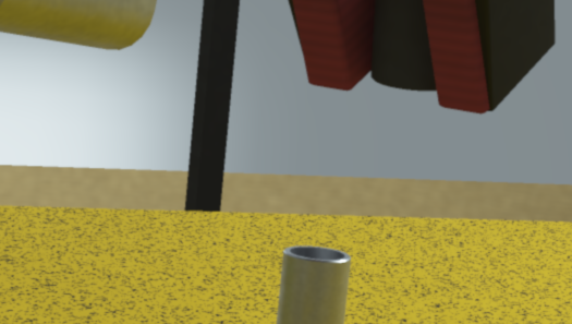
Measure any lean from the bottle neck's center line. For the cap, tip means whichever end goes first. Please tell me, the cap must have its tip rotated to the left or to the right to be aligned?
To the left.

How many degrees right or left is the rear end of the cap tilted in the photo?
3° left.

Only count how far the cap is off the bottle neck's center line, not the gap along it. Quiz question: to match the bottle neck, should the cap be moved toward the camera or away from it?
Away from it

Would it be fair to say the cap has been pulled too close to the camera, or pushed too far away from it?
pulled

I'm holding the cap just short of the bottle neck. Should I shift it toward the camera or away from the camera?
I should shift it away from the camera.

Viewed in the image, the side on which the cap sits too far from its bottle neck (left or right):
Right

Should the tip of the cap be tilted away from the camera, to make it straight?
No

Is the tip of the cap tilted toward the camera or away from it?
away

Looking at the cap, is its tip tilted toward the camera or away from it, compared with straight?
away
